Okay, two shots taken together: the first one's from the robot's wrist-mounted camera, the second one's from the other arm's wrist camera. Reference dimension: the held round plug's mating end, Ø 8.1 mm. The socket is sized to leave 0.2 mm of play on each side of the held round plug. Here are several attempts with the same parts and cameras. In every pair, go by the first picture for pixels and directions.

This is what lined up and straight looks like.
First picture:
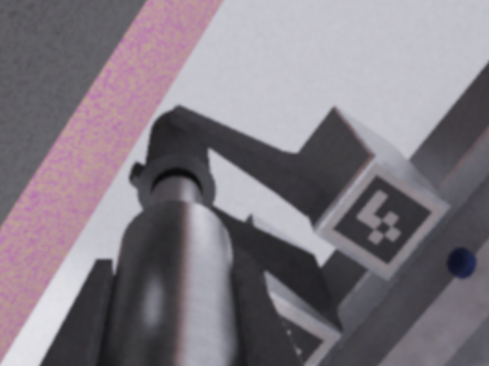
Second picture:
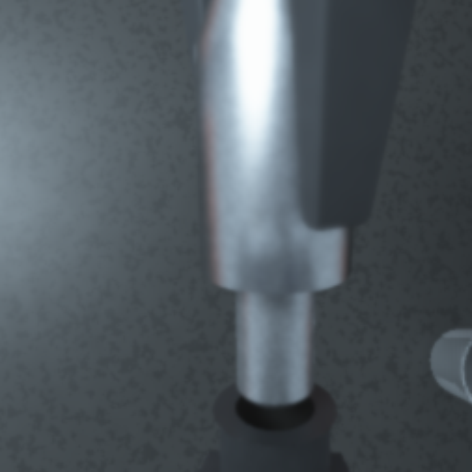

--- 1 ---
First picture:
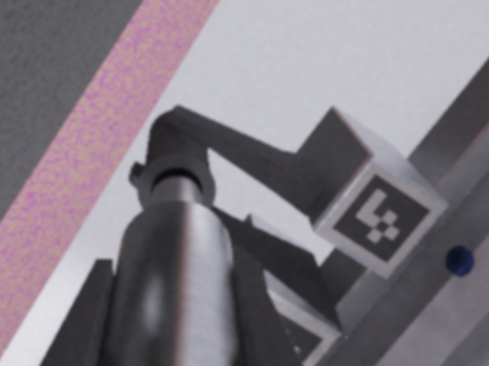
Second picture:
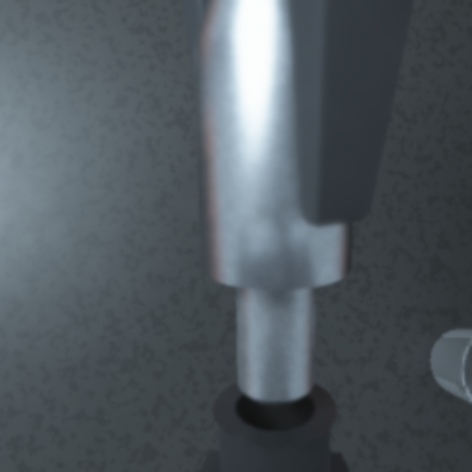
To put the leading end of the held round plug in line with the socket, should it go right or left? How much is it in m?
0.0000 m
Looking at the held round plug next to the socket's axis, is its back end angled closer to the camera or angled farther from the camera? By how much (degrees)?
0°
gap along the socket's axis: 0.0019 m

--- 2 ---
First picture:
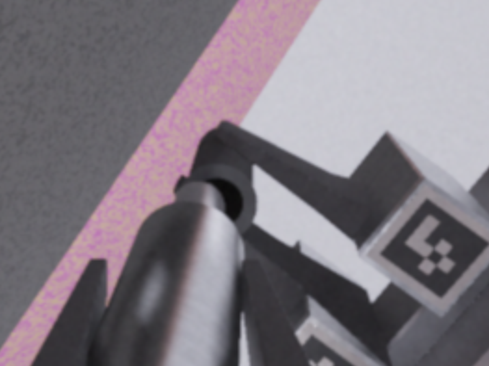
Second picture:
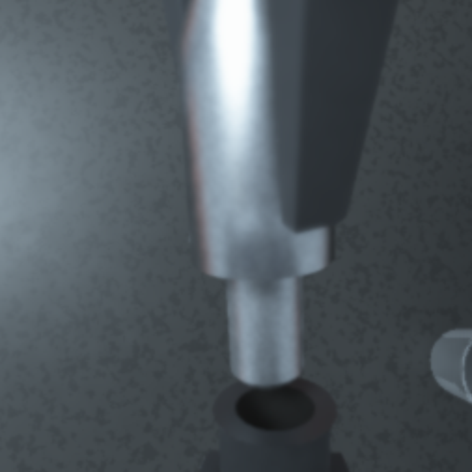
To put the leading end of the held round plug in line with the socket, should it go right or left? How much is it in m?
right, 0.0029 m
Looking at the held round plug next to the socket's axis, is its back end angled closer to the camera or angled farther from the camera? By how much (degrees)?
farther, 2°
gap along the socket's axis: 0.0021 m

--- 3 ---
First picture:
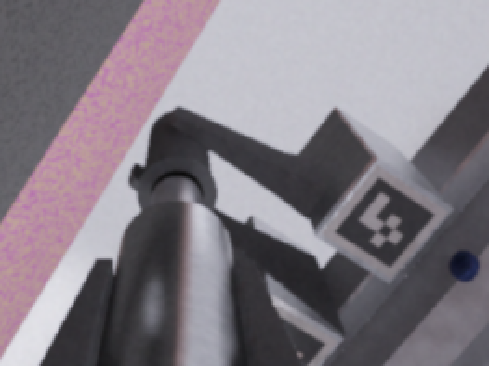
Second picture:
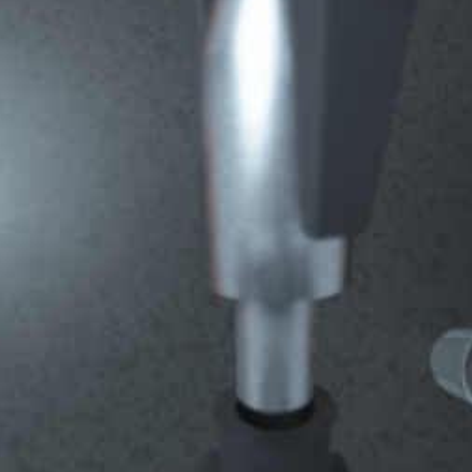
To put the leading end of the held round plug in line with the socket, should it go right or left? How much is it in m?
right, 0.0001 m
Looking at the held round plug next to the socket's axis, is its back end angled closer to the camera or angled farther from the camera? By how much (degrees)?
0°
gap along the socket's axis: 0.0007 m

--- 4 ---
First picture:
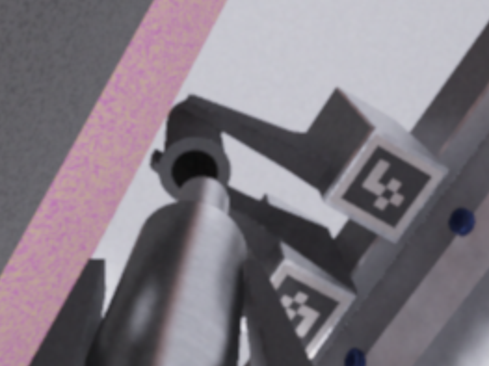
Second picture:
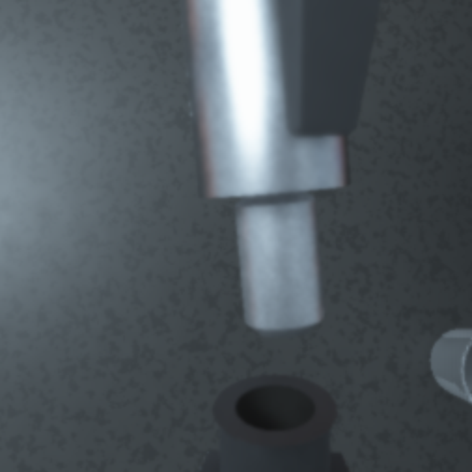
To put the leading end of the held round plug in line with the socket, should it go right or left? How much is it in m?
left, 0.0013 m
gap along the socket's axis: 0.0094 m

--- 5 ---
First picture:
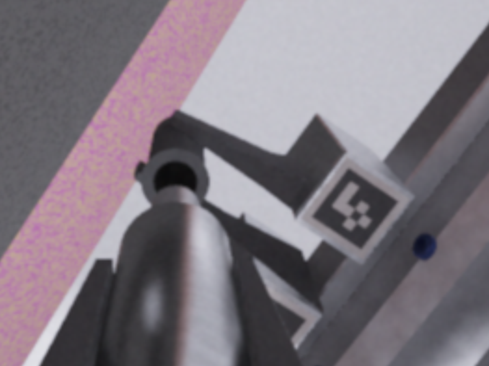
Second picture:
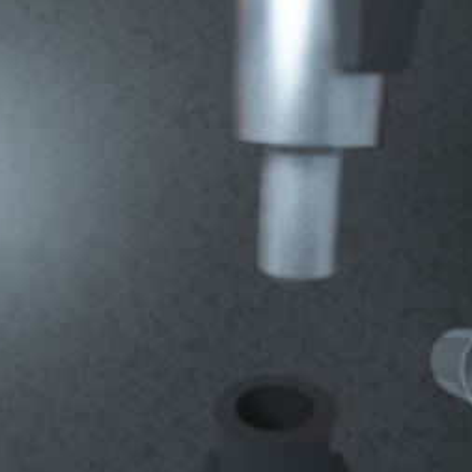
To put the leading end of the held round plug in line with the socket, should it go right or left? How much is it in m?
left, 0.0002 m
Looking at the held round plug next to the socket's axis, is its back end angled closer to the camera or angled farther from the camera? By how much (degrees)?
closer, 2°
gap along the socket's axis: 0.0142 m
